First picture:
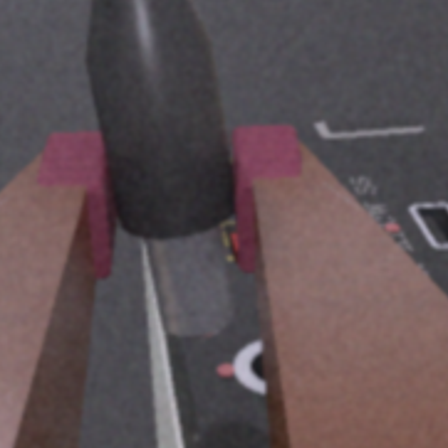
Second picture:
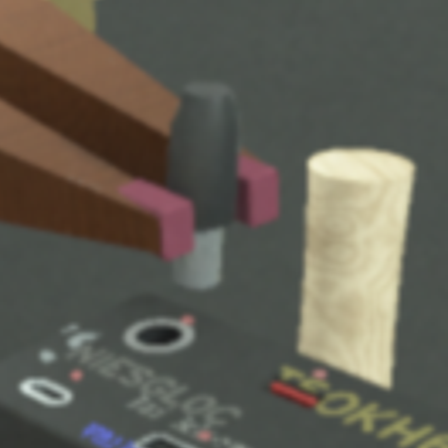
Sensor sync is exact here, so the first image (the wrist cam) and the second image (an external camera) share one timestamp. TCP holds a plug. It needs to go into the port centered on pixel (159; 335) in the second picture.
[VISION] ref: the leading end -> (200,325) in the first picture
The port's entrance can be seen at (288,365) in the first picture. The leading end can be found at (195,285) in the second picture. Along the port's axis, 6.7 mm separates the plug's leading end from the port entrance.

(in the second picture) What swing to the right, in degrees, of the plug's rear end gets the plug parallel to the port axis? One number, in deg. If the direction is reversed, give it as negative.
-6
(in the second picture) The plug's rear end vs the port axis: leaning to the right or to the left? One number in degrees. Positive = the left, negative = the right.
-6
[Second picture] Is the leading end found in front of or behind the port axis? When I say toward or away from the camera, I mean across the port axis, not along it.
Behind
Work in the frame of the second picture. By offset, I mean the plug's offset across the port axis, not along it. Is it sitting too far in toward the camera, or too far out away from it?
Too far out away from it
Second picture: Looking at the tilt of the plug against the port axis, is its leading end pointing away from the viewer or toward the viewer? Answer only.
Toward
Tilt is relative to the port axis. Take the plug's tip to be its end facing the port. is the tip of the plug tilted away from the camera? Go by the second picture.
no
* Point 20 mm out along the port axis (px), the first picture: (287,210)
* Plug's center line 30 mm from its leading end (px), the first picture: (152,68)
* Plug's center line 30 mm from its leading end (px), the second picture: (205,136)
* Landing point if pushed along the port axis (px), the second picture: (196,316)
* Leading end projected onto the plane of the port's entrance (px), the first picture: (202,375)
